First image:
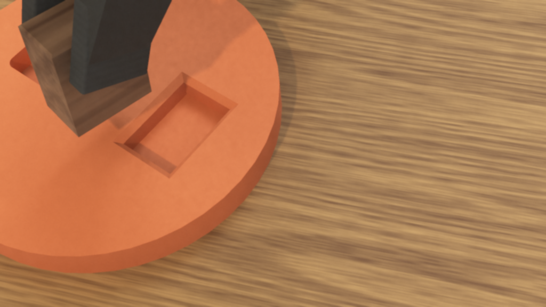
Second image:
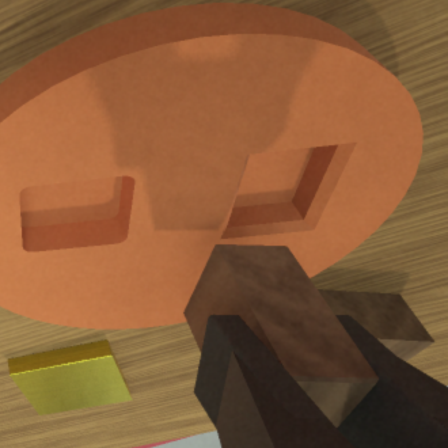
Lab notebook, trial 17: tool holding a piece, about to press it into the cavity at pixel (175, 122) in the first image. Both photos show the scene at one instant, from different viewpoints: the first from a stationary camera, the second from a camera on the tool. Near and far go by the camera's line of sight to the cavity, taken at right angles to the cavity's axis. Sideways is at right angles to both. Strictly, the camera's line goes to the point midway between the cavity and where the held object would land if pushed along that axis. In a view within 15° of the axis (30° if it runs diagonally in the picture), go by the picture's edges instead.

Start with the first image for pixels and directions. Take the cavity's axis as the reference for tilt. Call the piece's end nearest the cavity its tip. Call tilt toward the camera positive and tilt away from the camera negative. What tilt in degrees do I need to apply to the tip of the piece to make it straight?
-4°

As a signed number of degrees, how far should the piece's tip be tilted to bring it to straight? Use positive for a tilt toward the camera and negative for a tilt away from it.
-4°

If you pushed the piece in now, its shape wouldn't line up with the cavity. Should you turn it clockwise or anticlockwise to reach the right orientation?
Turn it anticlockwise.

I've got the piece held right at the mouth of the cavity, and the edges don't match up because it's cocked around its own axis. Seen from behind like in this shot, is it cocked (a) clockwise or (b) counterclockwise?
a

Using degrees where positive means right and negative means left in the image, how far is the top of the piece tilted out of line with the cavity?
5°

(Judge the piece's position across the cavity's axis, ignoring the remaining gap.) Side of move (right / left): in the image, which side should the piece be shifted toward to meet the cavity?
Right

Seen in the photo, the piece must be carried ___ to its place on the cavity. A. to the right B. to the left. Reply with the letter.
A
